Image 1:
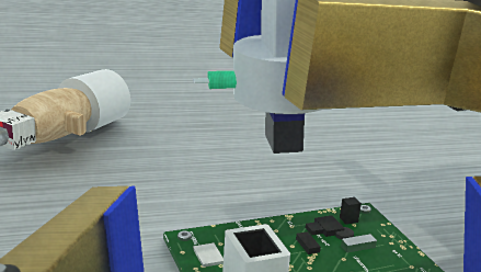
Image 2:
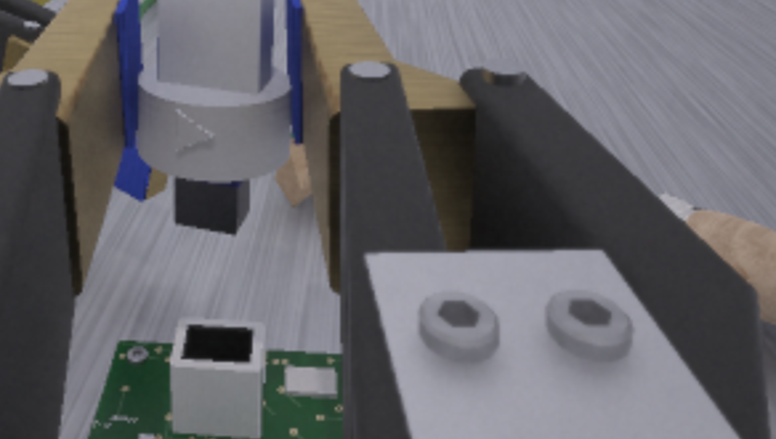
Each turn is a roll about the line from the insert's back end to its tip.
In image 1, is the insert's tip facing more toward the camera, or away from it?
Away
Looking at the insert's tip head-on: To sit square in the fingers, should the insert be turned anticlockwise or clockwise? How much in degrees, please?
Clockwise, 17°
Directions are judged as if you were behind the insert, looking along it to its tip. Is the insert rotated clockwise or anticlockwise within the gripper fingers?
Clockwise
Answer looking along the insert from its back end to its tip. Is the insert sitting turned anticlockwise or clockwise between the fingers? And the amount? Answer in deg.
Clockwise, 17°
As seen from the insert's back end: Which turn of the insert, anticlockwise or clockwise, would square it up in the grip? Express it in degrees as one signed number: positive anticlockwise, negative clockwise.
17
